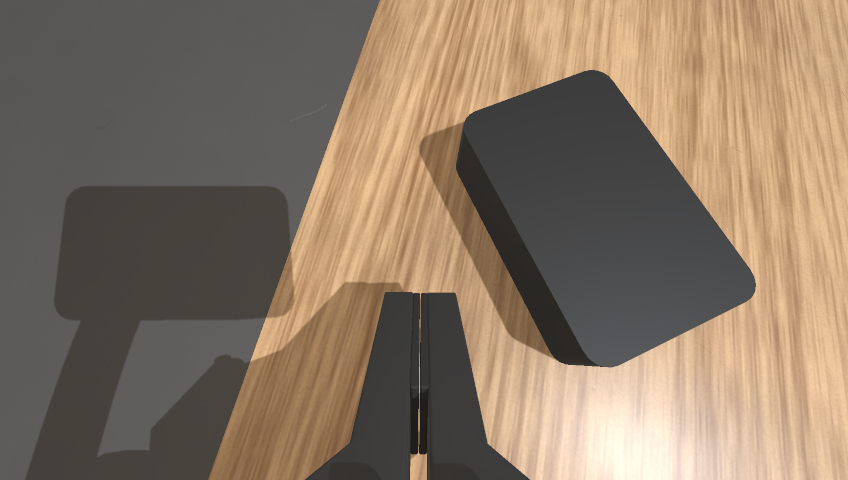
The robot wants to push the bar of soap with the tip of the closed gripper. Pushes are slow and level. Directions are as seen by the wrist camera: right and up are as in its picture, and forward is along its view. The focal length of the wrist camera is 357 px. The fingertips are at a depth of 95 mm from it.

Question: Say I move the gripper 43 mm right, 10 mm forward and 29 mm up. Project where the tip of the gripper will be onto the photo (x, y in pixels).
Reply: [565, 217]

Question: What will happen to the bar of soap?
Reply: It slides along with almost no turn.

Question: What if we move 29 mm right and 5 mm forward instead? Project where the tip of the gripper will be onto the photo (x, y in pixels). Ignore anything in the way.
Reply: [522, 320]

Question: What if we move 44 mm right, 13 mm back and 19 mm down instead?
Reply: [607, 417]

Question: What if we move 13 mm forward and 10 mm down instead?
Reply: [420, 346]

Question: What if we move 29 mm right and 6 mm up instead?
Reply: [530, 302]
